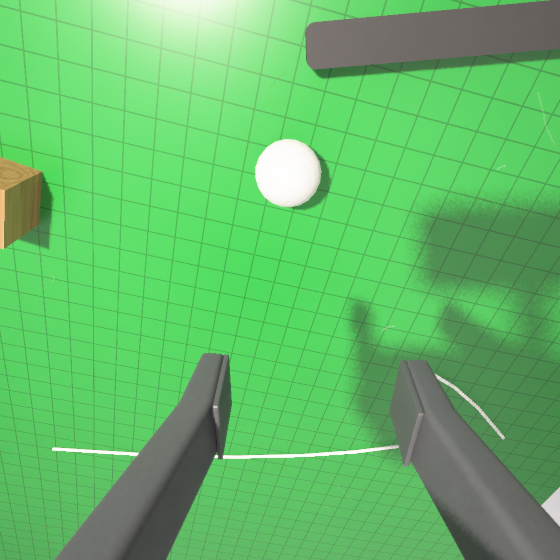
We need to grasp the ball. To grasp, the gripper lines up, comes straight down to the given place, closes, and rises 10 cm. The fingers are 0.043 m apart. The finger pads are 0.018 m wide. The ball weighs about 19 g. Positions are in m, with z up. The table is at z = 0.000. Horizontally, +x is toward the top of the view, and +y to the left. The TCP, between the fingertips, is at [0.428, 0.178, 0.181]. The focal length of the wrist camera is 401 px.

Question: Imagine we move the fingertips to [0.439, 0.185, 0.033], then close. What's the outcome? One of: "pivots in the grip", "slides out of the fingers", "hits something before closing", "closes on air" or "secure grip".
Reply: slides out of the fingers

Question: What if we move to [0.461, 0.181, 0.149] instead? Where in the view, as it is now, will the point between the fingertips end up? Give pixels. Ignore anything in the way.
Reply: [304, 221]

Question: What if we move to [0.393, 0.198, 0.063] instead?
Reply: [266, 275]

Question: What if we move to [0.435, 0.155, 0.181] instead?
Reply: [403, 365]
